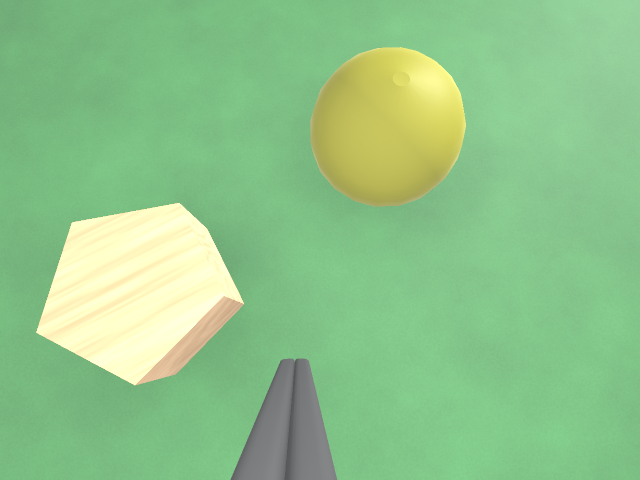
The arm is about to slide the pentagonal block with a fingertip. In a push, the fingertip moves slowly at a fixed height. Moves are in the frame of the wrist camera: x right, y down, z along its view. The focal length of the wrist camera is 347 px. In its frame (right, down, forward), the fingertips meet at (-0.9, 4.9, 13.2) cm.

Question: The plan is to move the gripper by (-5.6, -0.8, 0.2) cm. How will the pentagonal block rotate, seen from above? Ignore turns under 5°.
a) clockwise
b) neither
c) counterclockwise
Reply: a

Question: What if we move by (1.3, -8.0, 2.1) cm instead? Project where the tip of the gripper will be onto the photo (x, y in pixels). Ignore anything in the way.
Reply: (328, 169)

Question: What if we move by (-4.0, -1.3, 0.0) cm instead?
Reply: (189, 333)

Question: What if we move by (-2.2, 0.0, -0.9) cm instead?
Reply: (232, 377)
